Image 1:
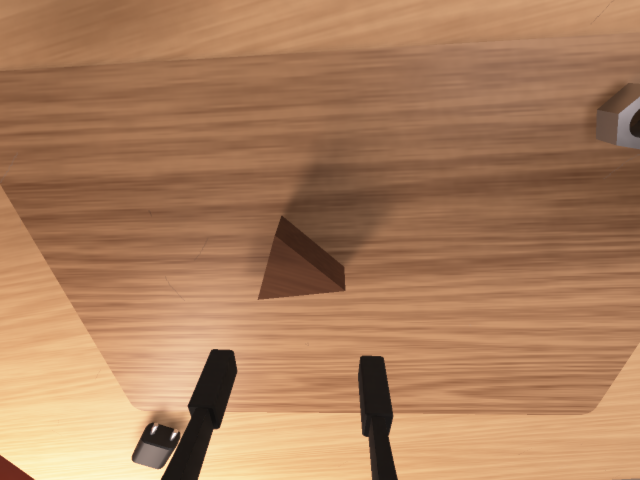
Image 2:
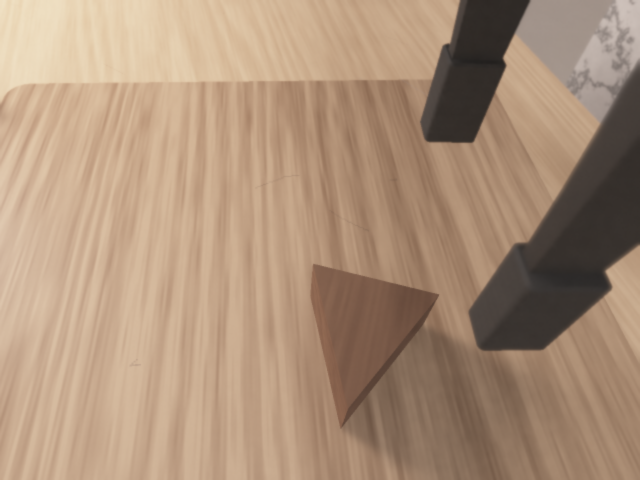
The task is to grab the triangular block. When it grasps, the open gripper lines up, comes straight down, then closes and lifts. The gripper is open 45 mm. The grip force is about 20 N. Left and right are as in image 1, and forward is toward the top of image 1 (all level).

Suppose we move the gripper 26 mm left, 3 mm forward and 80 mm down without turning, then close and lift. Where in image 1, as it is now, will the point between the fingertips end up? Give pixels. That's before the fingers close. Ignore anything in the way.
(266, 242)

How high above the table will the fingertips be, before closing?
12 mm

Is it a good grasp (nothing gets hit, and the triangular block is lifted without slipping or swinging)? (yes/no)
no

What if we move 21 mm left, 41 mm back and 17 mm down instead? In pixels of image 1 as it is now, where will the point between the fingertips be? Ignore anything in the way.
(261, 388)

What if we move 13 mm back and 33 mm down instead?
(305, 323)
